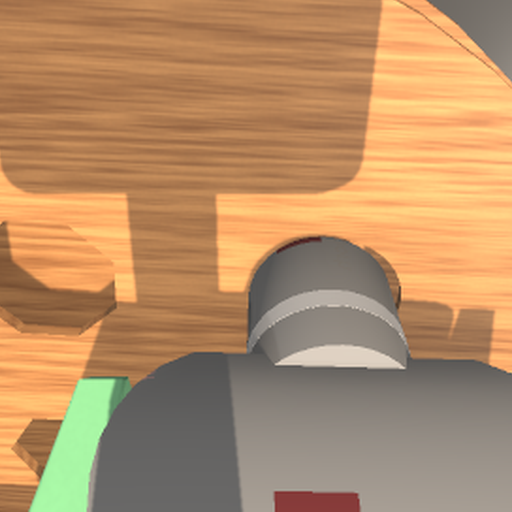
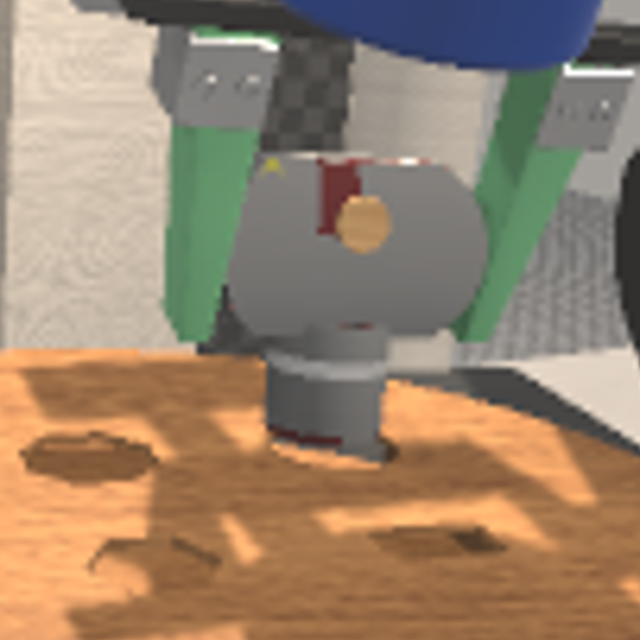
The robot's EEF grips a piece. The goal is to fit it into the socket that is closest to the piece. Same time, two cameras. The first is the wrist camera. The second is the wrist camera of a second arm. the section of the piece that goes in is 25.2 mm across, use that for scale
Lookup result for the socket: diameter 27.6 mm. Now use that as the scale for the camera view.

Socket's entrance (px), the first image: (326, 297)
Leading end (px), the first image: (318, 292)
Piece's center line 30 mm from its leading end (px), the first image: (339, 450)
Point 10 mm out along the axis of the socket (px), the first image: (330, 342)
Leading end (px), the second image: (321, 430)
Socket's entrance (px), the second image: (333, 444)
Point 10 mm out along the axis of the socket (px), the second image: (338, 399)
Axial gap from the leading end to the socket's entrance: 2.0 mm
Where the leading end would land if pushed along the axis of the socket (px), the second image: (320, 439)
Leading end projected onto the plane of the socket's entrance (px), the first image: (317, 284)

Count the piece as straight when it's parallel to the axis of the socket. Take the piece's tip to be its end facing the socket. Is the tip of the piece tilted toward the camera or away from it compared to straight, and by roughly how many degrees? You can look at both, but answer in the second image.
Toward the camera, 5°

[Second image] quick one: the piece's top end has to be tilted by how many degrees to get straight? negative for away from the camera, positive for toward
+5°

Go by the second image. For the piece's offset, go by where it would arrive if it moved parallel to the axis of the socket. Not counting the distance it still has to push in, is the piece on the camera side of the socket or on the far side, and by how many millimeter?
On the far side, 1.9 mm.

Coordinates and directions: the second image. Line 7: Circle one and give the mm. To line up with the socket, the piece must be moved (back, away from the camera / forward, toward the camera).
Forward, toward the camera, 1.9 mm

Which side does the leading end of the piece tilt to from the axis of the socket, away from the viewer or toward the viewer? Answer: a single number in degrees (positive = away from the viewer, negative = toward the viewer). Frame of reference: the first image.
+4

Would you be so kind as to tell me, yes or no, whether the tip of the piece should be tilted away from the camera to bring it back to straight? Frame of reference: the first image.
No
